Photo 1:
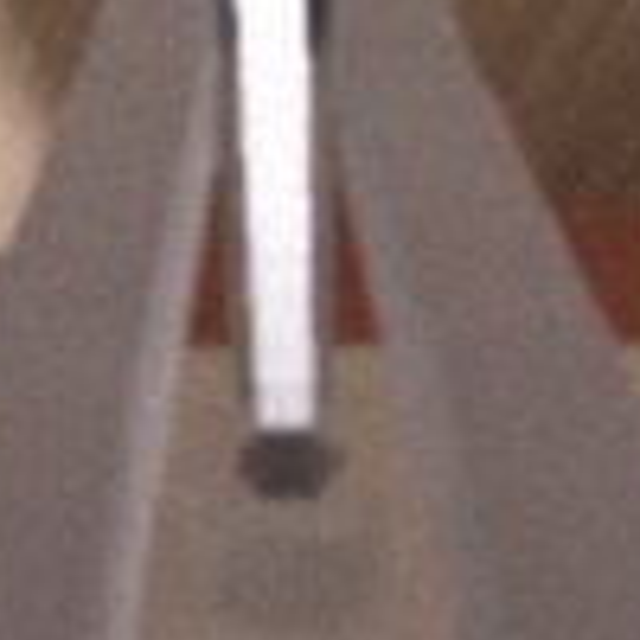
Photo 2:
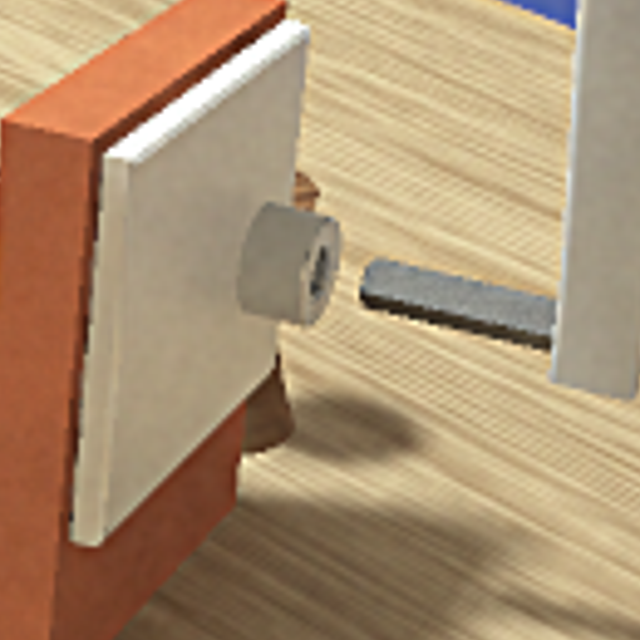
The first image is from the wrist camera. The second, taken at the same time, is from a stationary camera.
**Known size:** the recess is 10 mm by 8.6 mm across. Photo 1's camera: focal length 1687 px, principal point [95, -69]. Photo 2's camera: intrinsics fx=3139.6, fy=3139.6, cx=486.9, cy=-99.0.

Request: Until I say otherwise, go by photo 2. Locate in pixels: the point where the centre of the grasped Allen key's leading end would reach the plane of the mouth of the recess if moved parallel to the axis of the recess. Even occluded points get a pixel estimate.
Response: [322, 271]

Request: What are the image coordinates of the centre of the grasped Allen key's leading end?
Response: [367, 281]

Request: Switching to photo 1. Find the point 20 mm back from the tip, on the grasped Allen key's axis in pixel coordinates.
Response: [278, 227]

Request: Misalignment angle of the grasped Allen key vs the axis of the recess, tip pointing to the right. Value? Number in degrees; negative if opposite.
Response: 0.0

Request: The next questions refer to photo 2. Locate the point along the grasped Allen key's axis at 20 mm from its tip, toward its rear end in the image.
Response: [475, 307]

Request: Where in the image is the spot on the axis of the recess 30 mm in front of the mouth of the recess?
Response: [484, 311]

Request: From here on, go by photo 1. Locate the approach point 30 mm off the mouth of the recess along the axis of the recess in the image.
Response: [277, 210]

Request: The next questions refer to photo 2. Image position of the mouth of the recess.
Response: [322, 272]

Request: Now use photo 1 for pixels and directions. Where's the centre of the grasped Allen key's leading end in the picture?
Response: [284, 396]

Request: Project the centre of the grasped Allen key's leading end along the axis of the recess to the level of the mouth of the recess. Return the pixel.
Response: [286, 461]

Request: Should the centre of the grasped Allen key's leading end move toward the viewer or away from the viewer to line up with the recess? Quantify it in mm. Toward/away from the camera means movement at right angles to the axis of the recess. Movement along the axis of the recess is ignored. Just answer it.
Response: 0 mm

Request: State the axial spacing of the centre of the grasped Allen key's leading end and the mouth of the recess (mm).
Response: 8

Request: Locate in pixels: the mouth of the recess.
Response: [285, 458]
